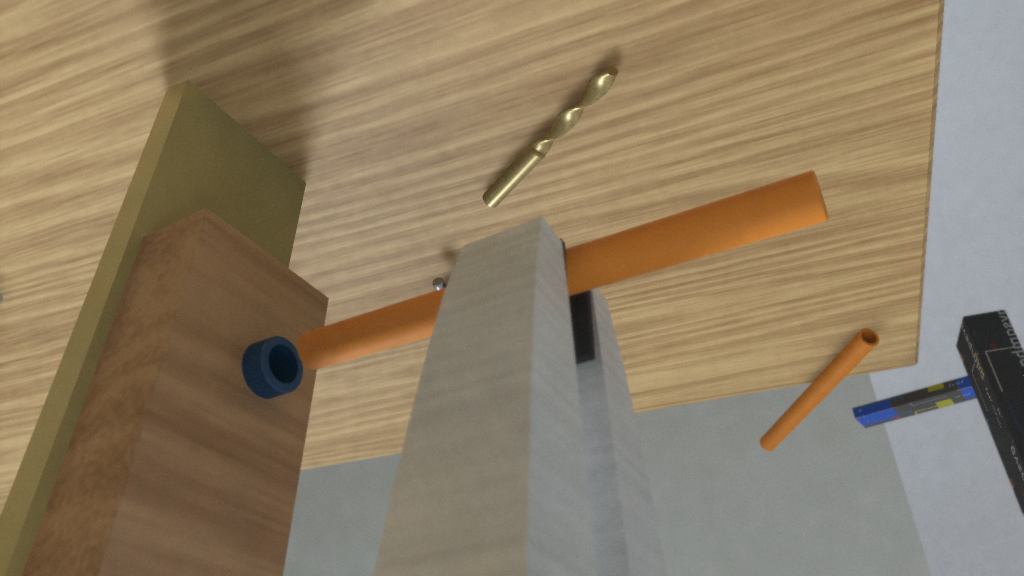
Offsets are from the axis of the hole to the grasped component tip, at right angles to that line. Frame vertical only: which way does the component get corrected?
Toward the bottom
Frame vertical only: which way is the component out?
Toward the top
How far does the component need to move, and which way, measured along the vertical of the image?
1 mm toward the bottom
